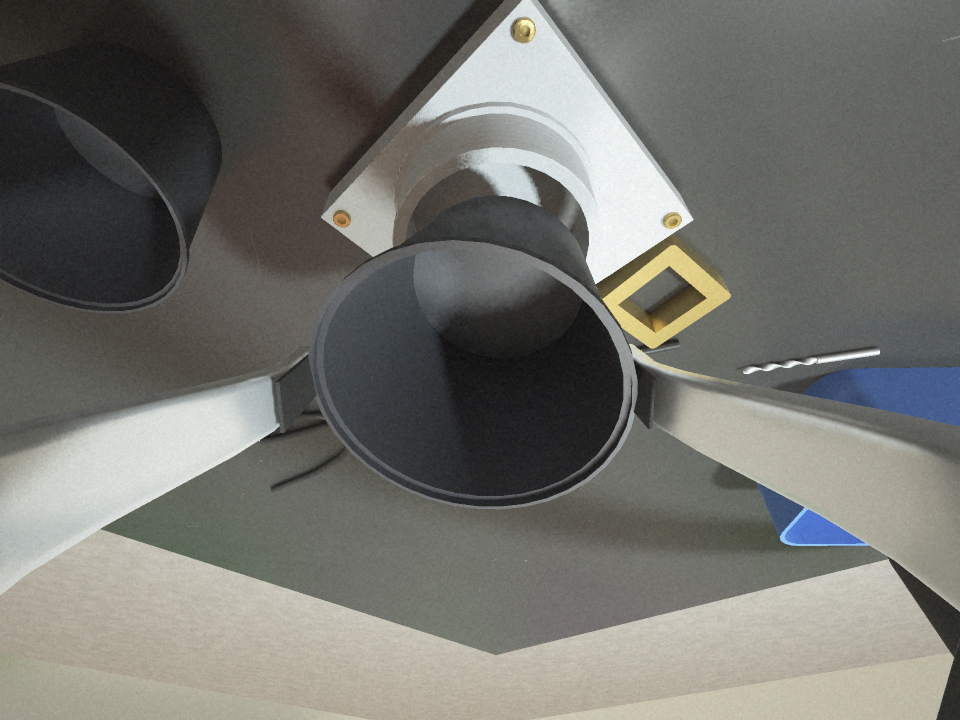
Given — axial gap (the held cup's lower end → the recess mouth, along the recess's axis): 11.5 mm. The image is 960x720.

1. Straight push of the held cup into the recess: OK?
Not yet. Tilt the held cup's back end 8° to the right and 13° further from the camera, pivoting on its leading end. Move the held cup 4.3 mm nearer to the camera. Then guide it straight in.
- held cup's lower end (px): [497, 284]
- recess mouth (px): [497, 250]
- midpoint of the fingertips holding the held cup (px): [467, 363]
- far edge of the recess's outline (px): [499, 318]
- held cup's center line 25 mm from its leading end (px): [486, 326]
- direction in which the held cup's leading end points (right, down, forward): [0.14, -0.55, 0.82]
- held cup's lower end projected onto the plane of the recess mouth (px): [496, 262]
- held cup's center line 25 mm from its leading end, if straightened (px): [499, 343]
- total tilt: 15°
